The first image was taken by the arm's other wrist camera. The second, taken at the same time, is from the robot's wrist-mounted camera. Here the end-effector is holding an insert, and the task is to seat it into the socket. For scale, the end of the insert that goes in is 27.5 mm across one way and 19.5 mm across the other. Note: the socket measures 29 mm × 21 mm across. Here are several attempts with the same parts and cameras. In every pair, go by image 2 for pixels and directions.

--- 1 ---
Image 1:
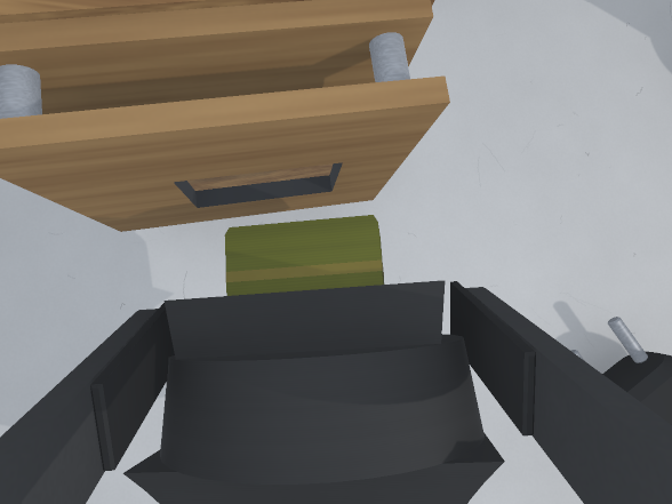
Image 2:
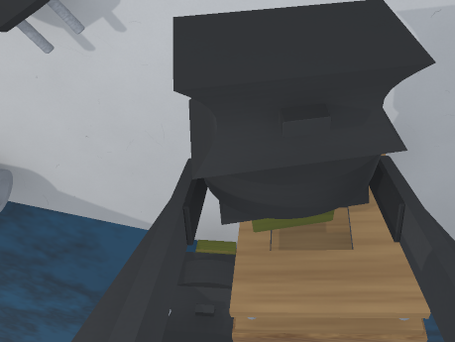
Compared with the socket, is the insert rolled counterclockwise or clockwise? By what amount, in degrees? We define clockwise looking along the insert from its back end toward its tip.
Counterclockwise, 12°
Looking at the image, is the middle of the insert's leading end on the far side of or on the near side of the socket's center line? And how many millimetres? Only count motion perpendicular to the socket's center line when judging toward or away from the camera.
Far side, 2.7 mm
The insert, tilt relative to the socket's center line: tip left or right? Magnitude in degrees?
Left, 5°
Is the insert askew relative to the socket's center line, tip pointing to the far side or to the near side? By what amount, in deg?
0°
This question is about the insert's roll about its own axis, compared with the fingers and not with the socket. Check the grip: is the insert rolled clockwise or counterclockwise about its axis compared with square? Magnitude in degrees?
Counterclockwise, 9°

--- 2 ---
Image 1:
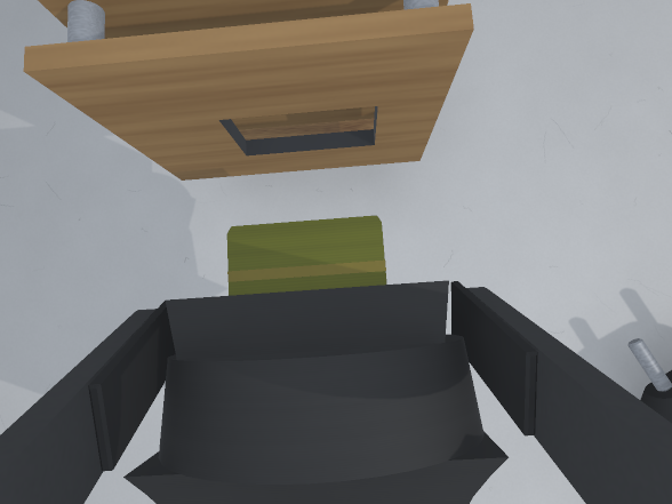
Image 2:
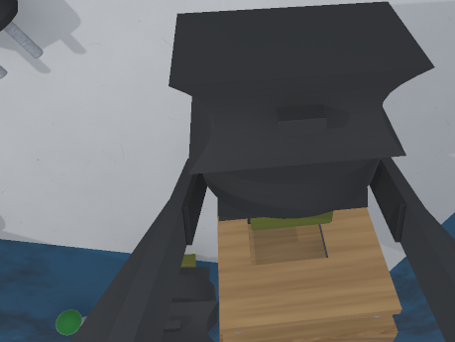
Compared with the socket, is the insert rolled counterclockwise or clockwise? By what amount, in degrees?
0°
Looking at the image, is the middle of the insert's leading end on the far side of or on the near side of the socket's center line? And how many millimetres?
Far side, 0.7 mm
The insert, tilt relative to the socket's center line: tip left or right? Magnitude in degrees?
0°
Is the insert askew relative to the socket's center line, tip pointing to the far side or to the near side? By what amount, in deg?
0°
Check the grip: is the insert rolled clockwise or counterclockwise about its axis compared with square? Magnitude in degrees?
Counterclockwise, 6°

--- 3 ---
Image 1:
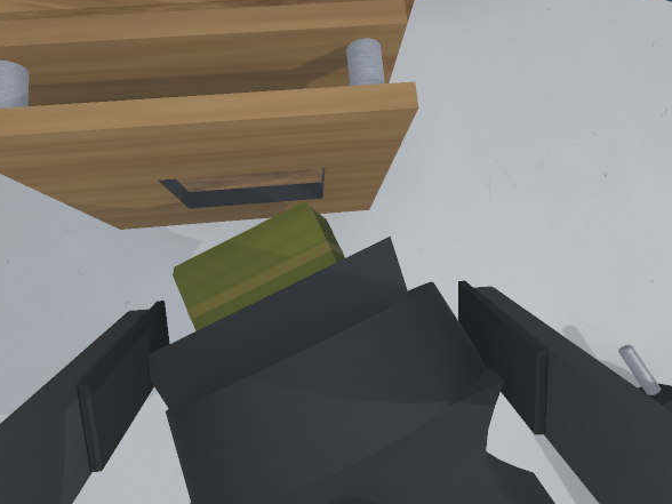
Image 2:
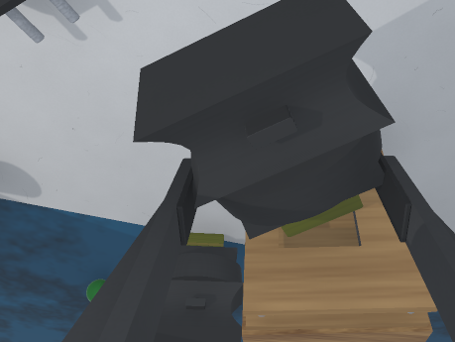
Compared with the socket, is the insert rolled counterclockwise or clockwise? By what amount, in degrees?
Counterclockwise, 11°
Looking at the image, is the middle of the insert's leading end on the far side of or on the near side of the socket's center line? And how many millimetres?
Far side, 2.0 mm
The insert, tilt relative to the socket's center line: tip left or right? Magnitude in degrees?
Right, 20°
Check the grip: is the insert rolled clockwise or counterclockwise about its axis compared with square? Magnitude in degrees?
Counterclockwise, 11°

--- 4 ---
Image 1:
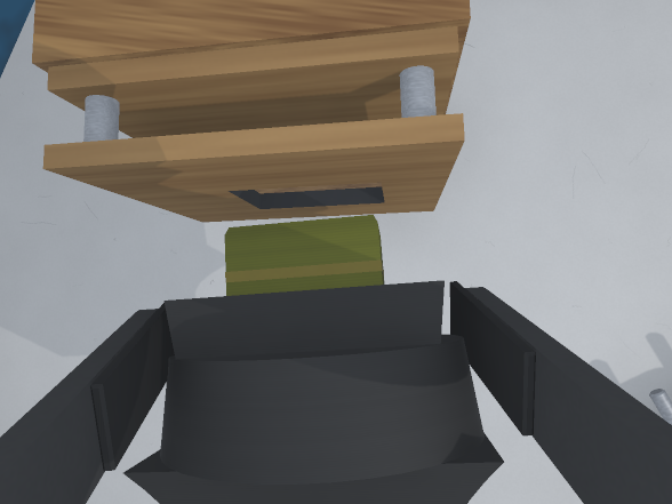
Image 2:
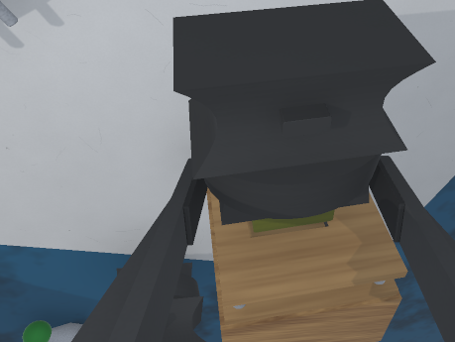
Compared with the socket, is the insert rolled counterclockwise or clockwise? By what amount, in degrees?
Clockwise, 1°
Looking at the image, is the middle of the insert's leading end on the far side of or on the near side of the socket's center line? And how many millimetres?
Near side, 3.8 mm
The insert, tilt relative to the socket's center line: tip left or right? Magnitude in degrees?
Right, 2°
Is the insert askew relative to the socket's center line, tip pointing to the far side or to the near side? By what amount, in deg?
Far side, 2°
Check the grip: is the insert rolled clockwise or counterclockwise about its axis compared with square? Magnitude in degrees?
Counterclockwise, 9°
